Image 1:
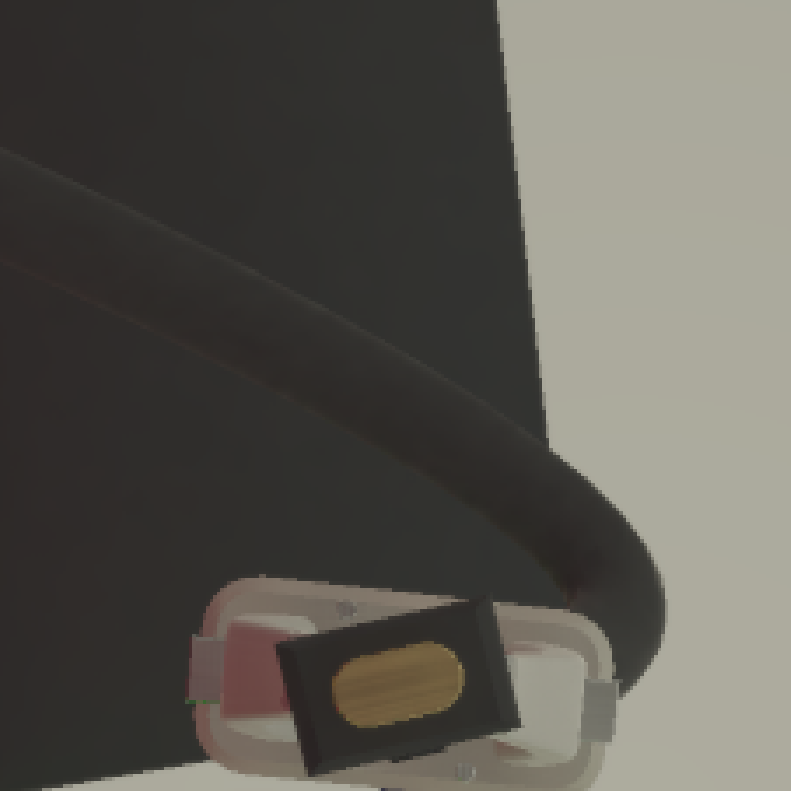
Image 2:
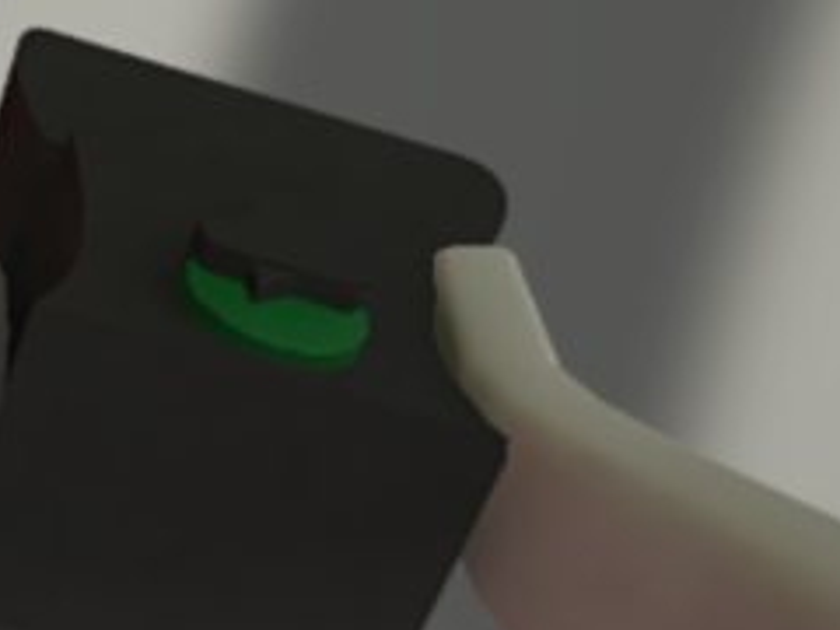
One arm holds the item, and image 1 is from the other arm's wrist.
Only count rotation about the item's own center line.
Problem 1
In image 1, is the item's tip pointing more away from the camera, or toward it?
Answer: toward

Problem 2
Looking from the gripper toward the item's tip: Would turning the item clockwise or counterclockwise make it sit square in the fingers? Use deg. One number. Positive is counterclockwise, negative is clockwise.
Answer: 19

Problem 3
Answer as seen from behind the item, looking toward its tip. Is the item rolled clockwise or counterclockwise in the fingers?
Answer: clockwise
